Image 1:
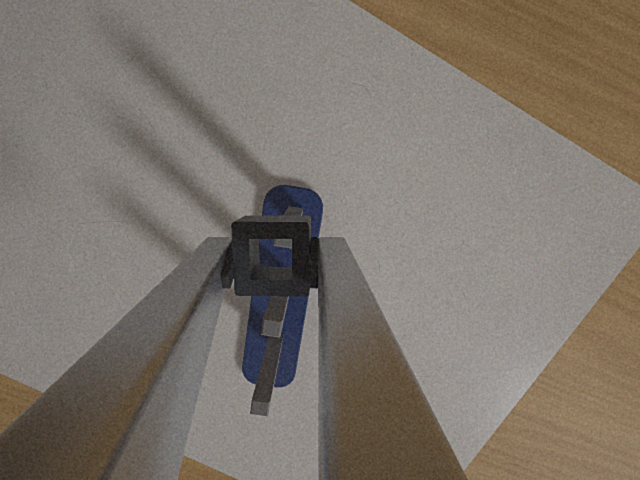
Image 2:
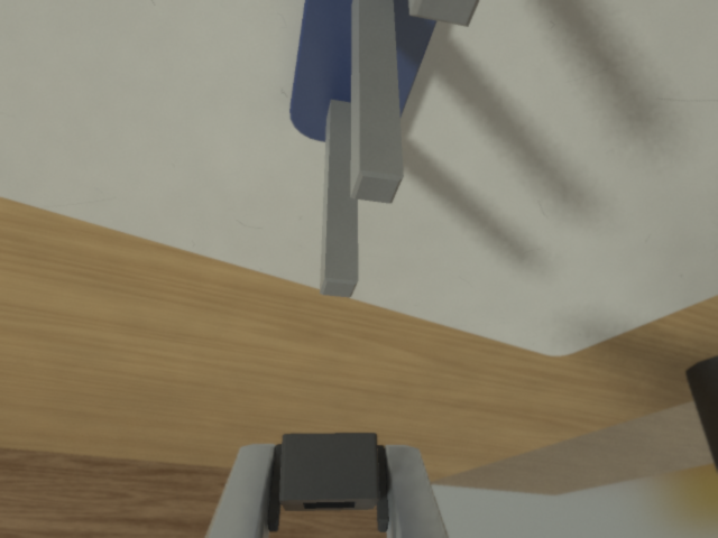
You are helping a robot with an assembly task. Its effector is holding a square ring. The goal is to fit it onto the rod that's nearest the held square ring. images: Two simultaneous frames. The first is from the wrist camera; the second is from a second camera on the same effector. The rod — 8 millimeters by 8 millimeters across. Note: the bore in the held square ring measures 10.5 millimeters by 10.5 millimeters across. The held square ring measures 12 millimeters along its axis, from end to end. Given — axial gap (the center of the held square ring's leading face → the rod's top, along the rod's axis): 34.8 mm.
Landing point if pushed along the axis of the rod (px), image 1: (287, 226)
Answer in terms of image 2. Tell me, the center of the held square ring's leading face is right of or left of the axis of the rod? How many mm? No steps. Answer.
1.2 mm left
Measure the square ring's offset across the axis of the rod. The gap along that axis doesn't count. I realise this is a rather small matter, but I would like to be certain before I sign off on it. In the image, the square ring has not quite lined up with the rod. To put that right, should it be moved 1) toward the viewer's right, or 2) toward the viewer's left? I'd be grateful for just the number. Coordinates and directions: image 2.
1
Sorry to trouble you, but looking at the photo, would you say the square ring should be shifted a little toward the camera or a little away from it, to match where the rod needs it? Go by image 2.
toward
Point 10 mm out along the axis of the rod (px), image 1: (282, 243)
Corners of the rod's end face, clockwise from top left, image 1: (277, 228), (294, 230), (292, 247), (275, 244)
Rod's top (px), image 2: (338, 289)
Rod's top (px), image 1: (284, 237)
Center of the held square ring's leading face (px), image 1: (277, 248)
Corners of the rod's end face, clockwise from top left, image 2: (327, 281), (354, 284), (349, 297), (322, 294)
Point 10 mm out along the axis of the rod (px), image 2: (337, 327)
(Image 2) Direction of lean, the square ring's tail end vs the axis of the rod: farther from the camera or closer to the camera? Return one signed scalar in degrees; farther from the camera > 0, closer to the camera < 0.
1
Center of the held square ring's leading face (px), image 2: (329, 443)
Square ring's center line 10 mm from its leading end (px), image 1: (272, 257)
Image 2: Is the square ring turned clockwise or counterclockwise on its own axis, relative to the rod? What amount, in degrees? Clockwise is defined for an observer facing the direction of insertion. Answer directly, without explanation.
9° counterclockwise
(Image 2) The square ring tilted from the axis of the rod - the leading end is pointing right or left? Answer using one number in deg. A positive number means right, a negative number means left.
-1
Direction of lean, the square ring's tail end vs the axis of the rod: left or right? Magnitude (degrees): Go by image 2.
1° right
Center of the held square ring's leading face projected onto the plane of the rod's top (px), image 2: (333, 298)
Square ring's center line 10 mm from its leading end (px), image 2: (329, 493)
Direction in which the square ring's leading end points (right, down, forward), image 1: [0.02, -0.20, 0.98]
